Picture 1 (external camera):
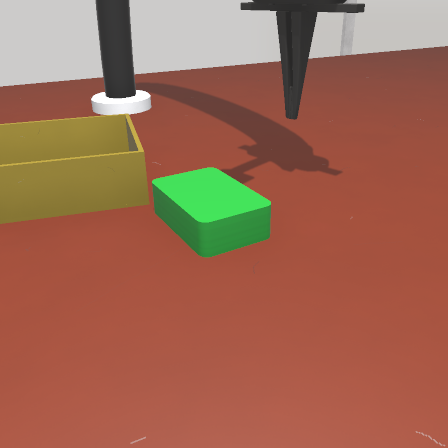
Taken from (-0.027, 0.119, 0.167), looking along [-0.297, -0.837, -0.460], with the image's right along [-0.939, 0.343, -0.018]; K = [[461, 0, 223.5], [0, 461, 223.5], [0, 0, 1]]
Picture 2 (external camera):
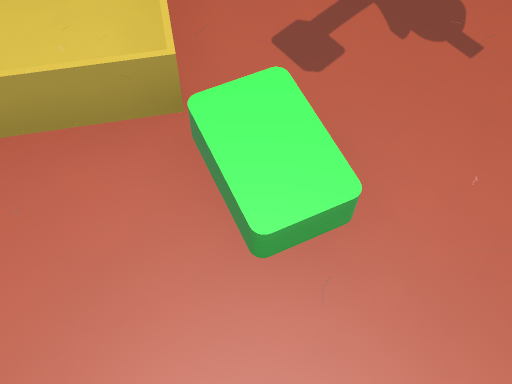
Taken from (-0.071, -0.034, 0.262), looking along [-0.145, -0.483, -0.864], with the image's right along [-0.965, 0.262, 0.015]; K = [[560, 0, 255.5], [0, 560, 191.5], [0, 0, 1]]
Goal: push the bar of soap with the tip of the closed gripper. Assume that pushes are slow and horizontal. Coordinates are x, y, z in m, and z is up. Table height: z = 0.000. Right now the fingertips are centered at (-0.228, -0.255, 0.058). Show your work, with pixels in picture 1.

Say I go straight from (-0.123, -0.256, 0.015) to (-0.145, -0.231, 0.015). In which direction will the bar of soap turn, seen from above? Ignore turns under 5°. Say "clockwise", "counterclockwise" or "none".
Center of mass: (208, 207)
Path: (183, 178) to (215, 184)
Looking along the push, its line passes 0.041 m left of the center of mass.
Pushing on the left turns it clockwise.
Answer: clockwise
